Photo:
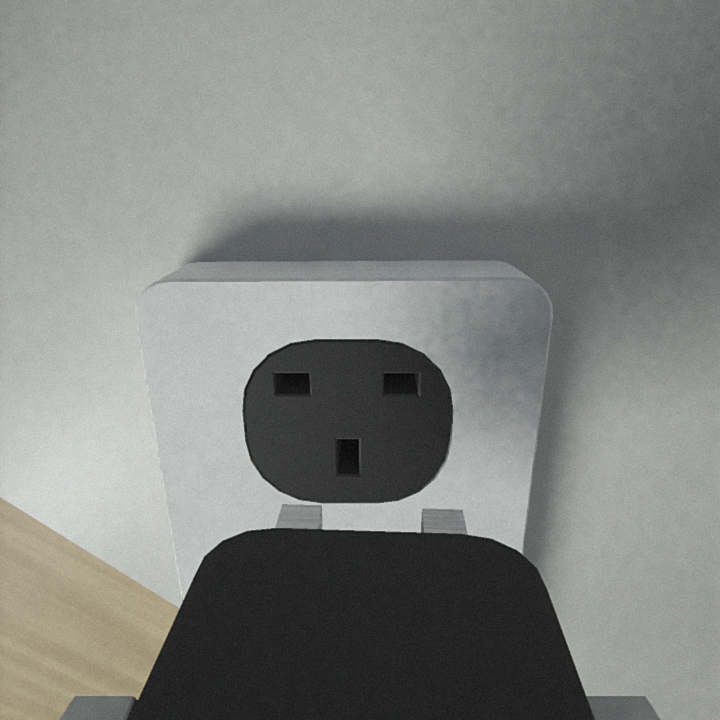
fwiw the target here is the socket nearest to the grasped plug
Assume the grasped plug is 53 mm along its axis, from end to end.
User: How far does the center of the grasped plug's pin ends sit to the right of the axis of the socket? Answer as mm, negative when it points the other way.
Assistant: 5.5
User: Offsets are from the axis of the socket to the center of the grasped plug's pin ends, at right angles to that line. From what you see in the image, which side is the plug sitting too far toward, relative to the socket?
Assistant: The right
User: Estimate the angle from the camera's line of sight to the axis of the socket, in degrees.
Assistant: 28 degrees
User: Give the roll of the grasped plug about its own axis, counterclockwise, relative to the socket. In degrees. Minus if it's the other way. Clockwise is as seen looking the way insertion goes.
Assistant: -1
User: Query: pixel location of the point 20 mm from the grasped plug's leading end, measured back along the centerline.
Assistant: [366, 674]
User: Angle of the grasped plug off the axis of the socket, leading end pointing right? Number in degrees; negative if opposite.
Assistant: 1
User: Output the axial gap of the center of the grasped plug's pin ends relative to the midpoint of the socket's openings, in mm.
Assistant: 27.3 mm
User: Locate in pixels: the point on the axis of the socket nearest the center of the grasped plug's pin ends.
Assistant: [340, 507]
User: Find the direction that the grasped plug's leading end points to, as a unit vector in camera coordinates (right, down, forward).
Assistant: [0.05, -0.37, 0.93]
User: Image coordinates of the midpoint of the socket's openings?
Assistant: [347, 426]
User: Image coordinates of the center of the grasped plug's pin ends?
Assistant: [371, 561]
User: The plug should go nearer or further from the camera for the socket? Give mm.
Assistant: Nearer, 10.6 mm.
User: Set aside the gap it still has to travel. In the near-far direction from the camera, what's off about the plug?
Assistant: It's too far from the camera.
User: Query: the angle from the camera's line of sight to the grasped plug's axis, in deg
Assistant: 43 degrees
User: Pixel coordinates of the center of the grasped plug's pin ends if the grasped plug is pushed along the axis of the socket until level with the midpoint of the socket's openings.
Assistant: [371, 471]
